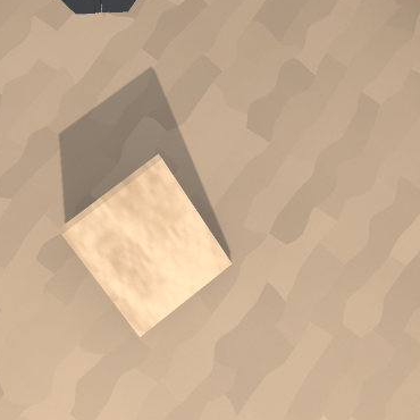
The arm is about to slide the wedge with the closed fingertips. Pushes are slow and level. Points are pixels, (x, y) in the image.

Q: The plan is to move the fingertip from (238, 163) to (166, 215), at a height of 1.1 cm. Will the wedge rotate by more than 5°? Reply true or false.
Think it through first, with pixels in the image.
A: In the image, it goes mostly left.
The center of mass is at (138, 236).
The push's line passes through the center of mass.
Pushing left, through the center of mass, slides it with almost no turn.
Answer: false
